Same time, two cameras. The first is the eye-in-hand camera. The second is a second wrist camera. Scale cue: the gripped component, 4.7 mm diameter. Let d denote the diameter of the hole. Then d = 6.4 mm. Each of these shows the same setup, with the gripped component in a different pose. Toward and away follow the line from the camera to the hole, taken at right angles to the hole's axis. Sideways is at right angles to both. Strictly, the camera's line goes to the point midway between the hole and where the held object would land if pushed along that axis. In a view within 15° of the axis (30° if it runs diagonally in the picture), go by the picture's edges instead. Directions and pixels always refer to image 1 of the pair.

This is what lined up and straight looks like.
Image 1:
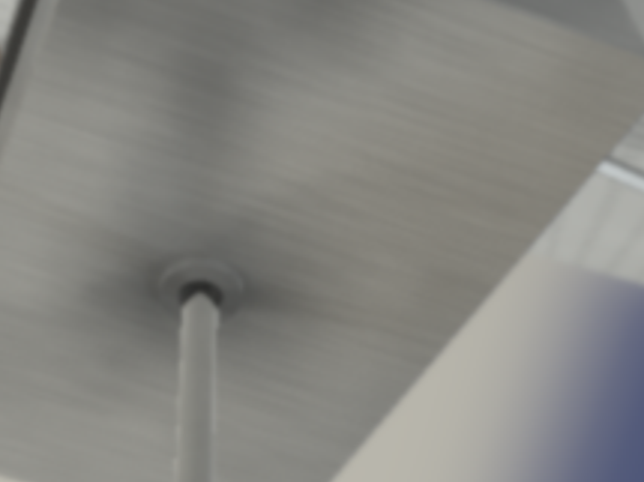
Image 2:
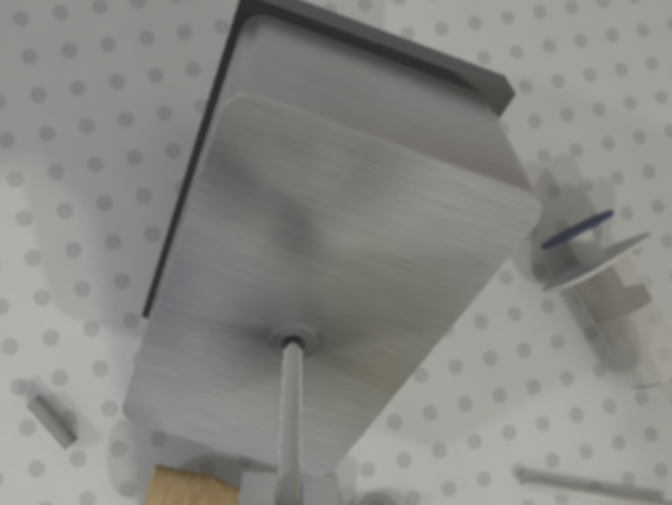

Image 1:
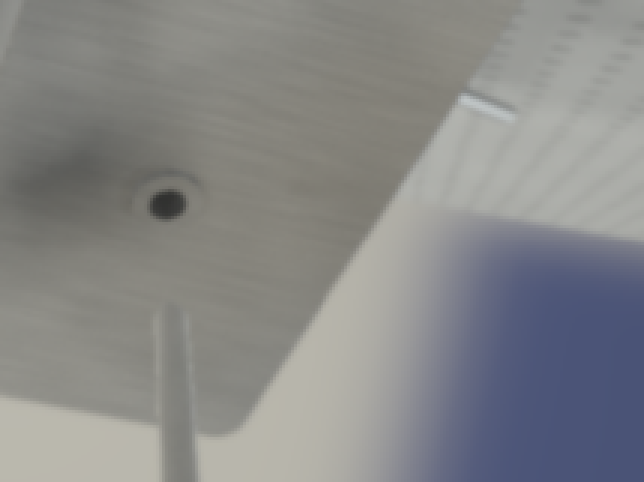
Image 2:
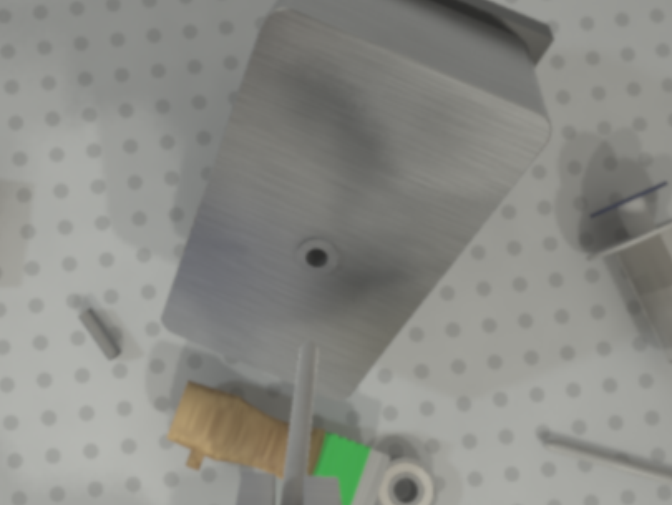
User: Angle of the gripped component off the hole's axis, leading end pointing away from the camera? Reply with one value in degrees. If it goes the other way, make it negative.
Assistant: 3
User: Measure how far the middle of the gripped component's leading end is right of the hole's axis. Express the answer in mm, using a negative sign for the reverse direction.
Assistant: -2
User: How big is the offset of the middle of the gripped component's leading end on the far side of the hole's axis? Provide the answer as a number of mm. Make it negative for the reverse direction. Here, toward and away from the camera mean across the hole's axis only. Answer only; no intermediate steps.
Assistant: -5
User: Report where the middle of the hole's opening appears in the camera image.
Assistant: (167, 204)
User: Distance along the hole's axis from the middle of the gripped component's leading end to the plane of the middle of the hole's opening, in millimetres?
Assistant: 30 mm

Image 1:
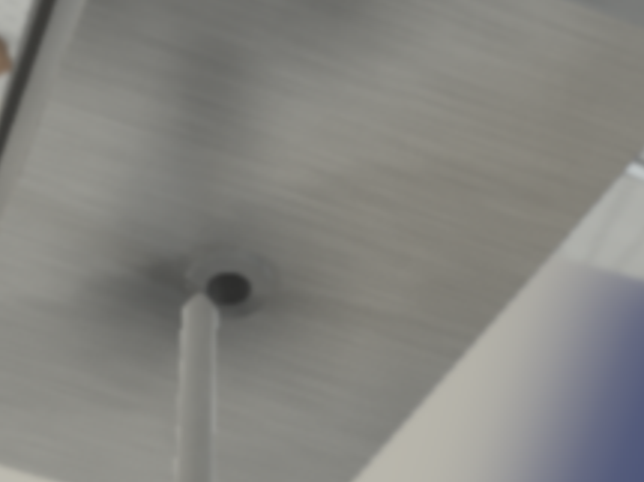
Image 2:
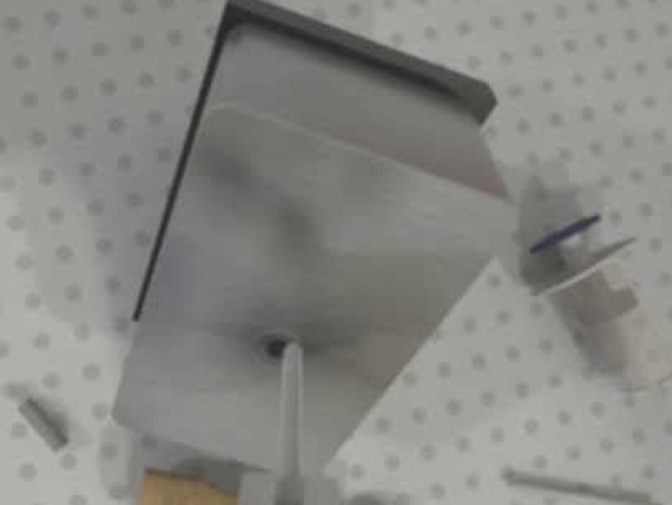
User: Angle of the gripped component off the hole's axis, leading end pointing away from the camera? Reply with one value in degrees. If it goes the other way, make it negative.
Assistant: 0
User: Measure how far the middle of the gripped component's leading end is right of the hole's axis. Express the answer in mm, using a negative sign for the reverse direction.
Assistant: -4
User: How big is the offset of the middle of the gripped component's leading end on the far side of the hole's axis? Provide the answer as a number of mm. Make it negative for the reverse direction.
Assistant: 2
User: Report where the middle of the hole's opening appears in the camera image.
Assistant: (228, 289)
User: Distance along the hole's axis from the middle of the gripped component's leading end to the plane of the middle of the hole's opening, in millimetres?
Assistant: 0 mm

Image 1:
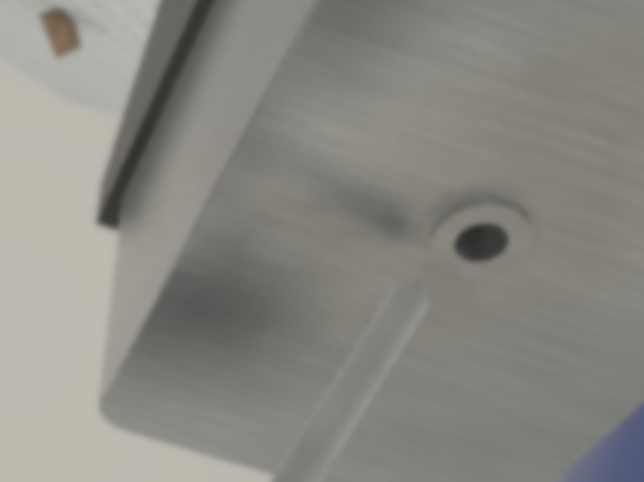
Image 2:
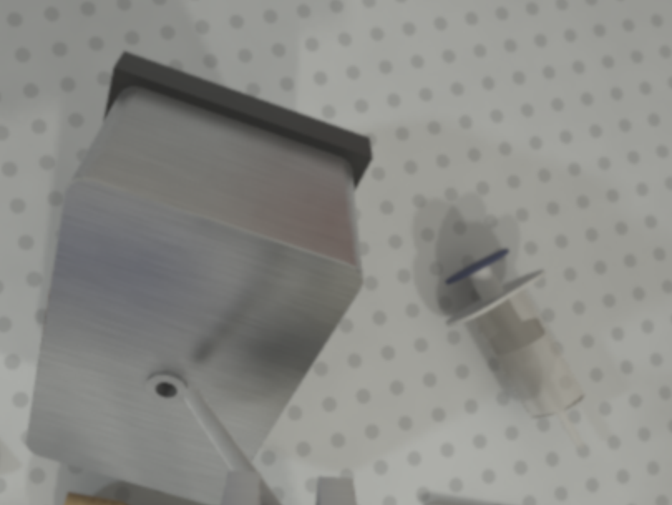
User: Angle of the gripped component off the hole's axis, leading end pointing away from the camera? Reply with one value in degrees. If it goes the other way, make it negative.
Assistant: -4
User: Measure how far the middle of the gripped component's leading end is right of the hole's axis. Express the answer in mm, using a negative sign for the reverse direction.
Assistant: -8
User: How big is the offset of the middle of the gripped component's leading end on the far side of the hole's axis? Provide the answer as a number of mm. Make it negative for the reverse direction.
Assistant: 1
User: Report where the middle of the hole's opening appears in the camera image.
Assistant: (481, 242)
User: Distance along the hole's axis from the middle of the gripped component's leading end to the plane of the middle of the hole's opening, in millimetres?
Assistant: 3 mm

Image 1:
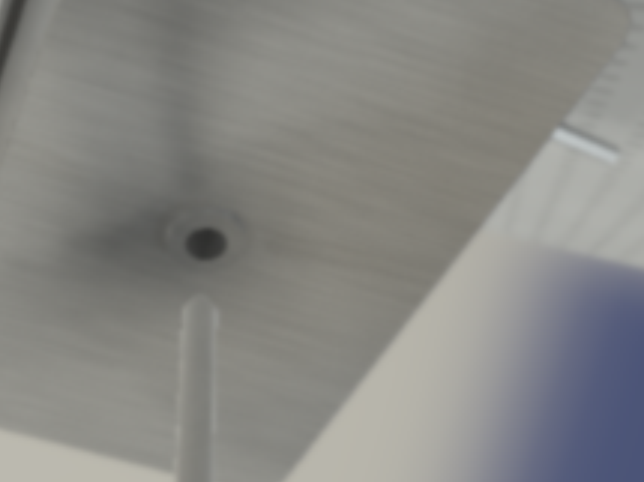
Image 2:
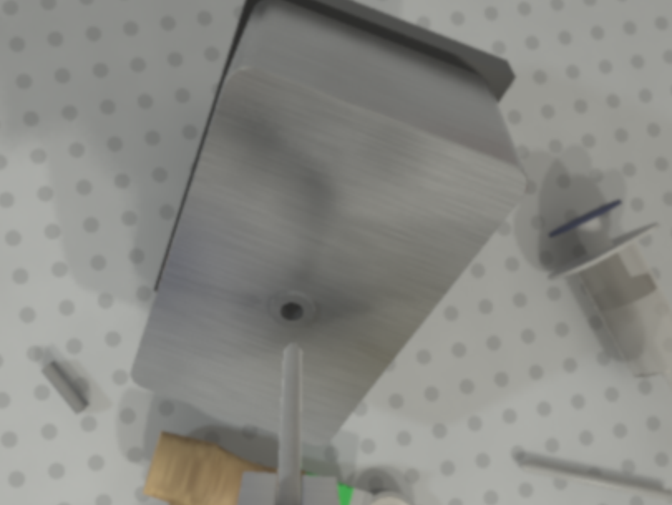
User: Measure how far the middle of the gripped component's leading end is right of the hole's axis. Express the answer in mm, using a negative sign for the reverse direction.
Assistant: -1
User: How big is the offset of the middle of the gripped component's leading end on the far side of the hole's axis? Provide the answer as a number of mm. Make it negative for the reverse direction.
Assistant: -1
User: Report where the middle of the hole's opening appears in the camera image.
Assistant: (206, 244)
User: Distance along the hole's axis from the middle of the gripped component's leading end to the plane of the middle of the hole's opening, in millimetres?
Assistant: 13 mm
